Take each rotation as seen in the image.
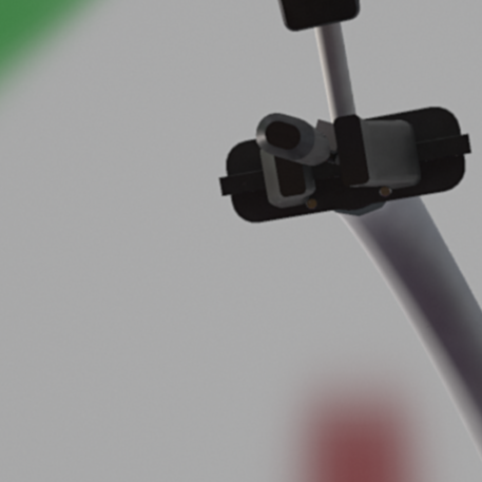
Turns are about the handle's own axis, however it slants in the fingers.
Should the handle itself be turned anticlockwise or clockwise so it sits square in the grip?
anticlockwise
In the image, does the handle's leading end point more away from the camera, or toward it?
toward
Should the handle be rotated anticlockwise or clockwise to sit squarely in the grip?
anticlockwise
